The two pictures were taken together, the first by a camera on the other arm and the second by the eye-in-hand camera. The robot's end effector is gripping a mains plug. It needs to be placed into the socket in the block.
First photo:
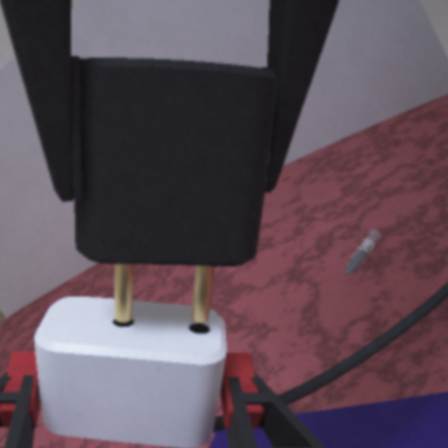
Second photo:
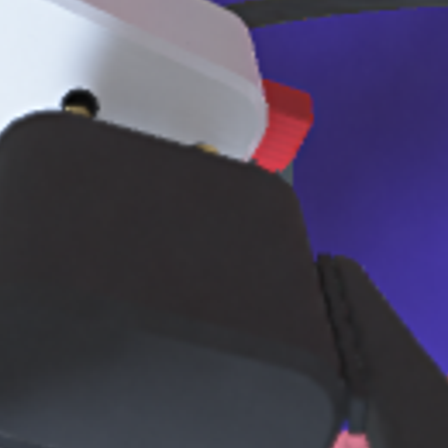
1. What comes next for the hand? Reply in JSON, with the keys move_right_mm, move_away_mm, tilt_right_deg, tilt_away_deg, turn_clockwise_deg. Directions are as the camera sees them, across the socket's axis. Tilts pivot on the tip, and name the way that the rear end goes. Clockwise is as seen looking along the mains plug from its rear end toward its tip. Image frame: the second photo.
{"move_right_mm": -0.1, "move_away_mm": 0.1, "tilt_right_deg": 0, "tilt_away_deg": 0, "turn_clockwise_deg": 9}
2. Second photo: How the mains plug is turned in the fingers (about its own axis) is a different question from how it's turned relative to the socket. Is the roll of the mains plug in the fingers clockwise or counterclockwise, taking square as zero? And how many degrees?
16.5° clockwise
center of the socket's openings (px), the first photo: [161, 325]
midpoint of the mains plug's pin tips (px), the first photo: [161, 319]
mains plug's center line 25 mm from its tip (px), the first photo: [167, 223]
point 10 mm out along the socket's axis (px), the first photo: [163, 289]
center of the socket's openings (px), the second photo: [140, 134]
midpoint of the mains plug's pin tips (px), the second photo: [141, 138]
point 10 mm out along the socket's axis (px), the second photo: [141, 165]
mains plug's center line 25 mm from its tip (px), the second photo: [143, 225]
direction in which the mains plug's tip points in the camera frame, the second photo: [-0.01, -0.52, 0.85]
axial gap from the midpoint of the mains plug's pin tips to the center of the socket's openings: 2 mm
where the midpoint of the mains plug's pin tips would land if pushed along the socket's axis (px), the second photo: [140, 133]
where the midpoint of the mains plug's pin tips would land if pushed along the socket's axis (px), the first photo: [161, 324]
